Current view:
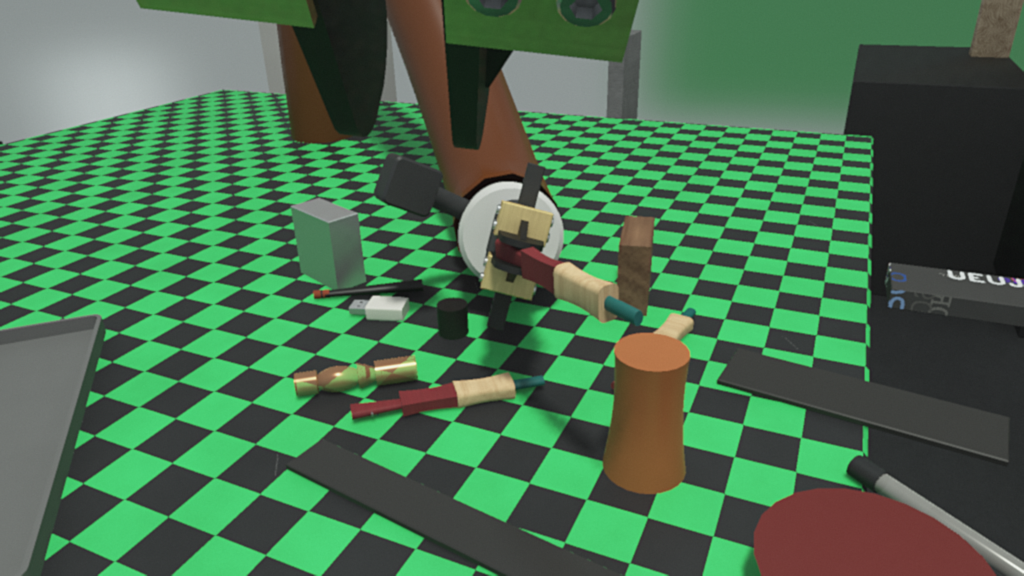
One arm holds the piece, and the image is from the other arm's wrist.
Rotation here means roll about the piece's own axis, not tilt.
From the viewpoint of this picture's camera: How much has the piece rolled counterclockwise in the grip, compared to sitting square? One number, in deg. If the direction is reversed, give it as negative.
22
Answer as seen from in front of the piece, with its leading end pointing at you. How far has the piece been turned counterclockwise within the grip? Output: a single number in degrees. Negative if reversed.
22
